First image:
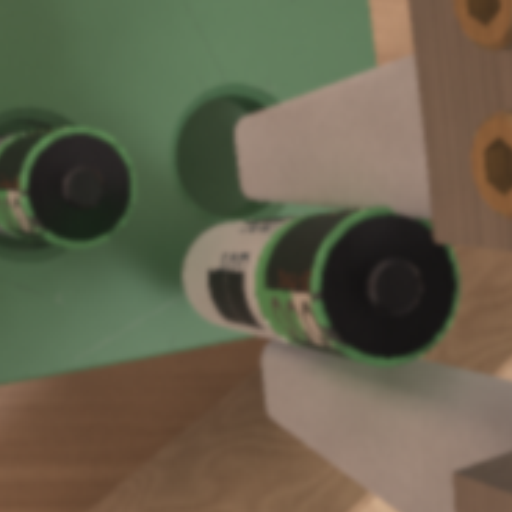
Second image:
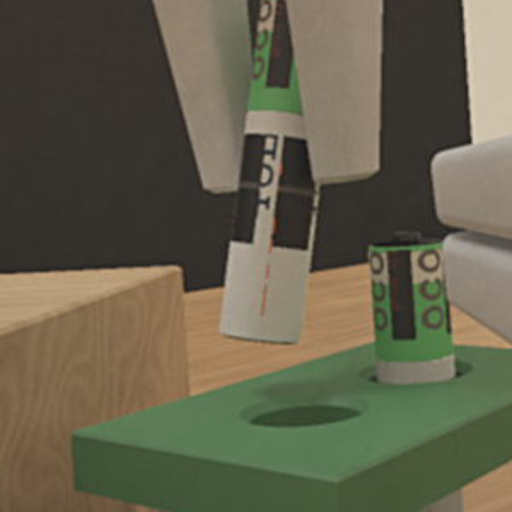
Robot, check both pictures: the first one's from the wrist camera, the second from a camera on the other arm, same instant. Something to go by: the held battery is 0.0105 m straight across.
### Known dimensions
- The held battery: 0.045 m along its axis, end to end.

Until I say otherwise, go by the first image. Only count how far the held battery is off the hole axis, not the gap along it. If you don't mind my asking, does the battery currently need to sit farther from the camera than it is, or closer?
farther
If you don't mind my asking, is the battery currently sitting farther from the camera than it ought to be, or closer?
closer
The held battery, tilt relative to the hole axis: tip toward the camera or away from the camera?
away
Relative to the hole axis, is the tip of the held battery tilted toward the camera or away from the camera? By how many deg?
away, 11°
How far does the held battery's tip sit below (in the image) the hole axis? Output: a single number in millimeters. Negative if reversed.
12.2
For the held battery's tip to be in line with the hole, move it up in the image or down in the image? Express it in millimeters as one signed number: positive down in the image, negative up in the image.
-12.2
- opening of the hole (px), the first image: (237, 156)
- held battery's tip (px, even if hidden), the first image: (233, 275)
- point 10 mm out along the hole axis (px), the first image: (280, 155)
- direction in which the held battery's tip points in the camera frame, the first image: [-0.16, 0.04, 0.99]
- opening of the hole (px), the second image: (304, 409)
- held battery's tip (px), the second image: (259, 338)
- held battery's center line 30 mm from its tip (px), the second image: (288, 108)
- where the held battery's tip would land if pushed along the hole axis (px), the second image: (263, 392)
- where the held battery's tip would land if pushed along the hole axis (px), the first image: (206, 269)
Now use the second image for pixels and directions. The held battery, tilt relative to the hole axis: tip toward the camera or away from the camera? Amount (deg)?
toward, 4°
